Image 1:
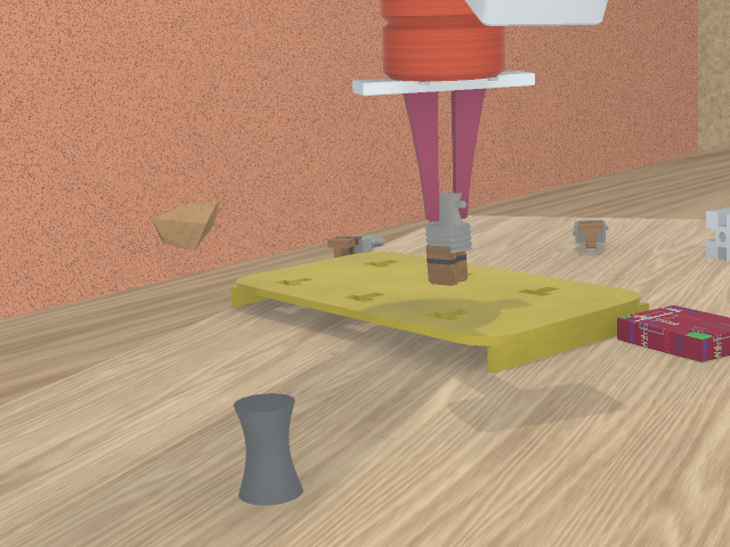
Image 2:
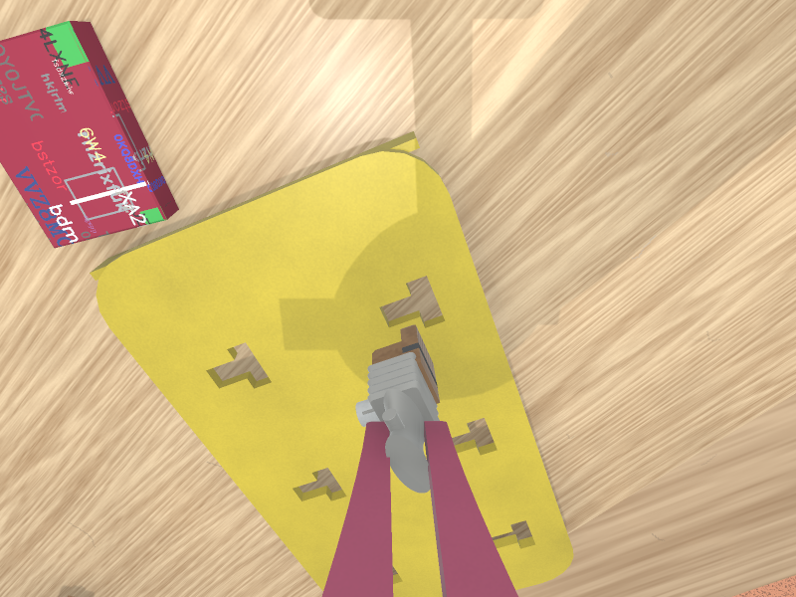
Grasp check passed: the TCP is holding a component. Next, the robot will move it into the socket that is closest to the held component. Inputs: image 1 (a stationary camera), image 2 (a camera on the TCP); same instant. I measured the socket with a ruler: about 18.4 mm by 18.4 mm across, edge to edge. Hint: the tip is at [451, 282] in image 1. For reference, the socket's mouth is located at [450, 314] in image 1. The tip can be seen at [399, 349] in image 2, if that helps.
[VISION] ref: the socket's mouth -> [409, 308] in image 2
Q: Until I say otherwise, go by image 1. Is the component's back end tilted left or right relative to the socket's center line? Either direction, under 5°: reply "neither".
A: neither

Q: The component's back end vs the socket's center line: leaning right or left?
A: left

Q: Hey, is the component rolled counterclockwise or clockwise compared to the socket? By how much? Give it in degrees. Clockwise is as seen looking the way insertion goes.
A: 0°

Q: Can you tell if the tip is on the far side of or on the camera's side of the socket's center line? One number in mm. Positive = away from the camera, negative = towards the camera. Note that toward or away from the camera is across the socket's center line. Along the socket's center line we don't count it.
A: 7.6

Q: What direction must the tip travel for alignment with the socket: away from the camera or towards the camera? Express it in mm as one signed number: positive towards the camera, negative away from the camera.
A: 7.6

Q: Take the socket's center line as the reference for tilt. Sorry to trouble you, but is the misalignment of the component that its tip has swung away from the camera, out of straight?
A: No

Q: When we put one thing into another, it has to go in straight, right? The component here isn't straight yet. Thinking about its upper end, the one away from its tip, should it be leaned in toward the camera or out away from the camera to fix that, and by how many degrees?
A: In toward the camera, 3 degrees.
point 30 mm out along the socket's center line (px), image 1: [448, 254]
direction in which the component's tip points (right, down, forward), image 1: [0.08, 0.99, 0.14]
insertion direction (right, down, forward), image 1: [0.06, 0.98, 0.20]
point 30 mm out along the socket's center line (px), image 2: [416, 361]
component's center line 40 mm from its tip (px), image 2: [408, 451]
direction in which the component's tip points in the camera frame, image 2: [-0.05, -0.53, 0.85]
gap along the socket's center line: 14.1 mm
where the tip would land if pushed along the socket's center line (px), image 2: [398, 325]
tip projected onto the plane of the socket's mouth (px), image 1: [453, 310]
